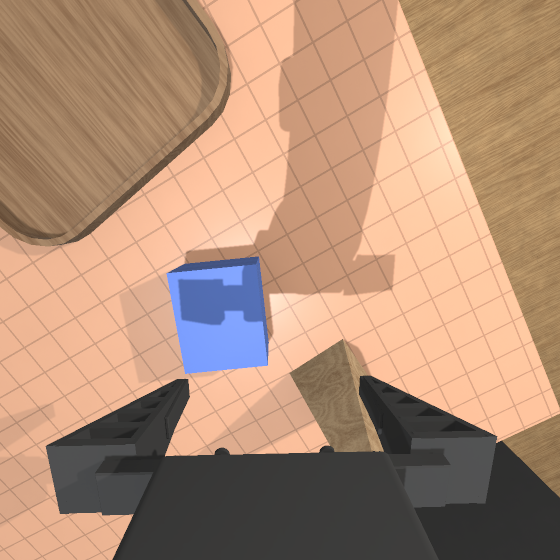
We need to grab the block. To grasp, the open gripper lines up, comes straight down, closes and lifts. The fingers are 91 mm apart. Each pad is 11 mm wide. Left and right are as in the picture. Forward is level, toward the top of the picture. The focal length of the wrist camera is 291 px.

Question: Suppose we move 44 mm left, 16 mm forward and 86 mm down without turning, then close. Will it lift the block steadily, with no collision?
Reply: Yes.

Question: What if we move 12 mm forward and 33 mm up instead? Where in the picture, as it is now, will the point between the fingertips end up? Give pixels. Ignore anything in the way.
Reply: [274, 405]

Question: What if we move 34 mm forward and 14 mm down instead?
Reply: [274, 316]

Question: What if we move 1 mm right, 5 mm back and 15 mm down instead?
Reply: [276, 379]

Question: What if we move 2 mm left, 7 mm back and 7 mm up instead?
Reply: [271, 406]

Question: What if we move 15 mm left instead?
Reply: [246, 386]

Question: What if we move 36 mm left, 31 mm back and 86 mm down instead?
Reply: [232, 361]

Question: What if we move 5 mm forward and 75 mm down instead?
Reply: [274, 326]

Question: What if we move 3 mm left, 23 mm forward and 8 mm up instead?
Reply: [268, 353]
